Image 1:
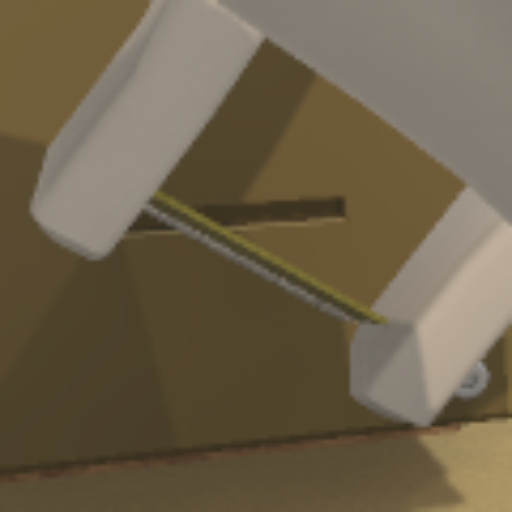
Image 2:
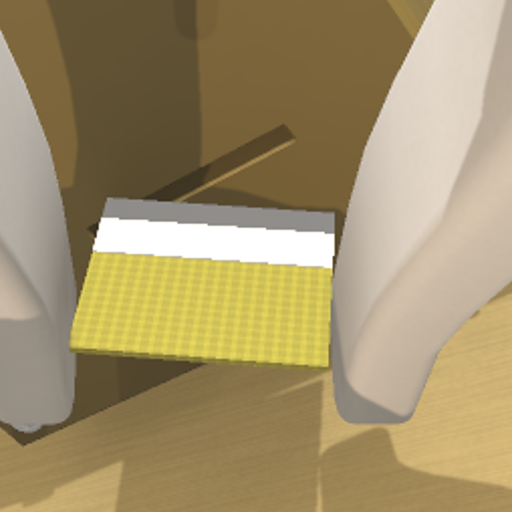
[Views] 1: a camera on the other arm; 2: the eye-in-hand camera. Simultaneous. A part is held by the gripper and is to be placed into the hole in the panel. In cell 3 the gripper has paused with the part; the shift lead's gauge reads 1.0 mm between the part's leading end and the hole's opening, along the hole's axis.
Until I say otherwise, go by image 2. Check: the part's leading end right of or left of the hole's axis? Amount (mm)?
3.7 mm right
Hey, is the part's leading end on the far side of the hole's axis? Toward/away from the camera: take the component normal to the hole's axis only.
Yes
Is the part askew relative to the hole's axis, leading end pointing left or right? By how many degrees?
4° right
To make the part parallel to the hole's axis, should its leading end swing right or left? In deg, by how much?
4° left
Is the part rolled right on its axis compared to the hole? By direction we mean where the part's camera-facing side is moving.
Yes
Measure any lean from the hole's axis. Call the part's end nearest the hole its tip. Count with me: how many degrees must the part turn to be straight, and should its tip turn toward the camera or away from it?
7 degrees, toward the camera.
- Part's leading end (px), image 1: (234, 255)
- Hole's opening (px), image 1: (213, 217)
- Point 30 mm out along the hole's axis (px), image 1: (249, 258)
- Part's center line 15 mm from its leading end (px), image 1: (253, 256)
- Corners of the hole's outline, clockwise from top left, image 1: (76, 217), (342, 199), (343, 218), (78, 237)
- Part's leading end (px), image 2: (220, 209)
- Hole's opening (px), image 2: (187, 186)
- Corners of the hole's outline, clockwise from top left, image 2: (87, 229), (283, 126), (293, 139), (98, 241)
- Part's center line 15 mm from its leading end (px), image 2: (207, 291)
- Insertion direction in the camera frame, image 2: [0.04, -0.72, 0.69]
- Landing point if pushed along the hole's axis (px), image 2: (220, 203)
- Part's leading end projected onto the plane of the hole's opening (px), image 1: (233, 254)
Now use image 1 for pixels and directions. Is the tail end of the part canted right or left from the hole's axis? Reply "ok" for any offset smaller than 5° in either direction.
ok
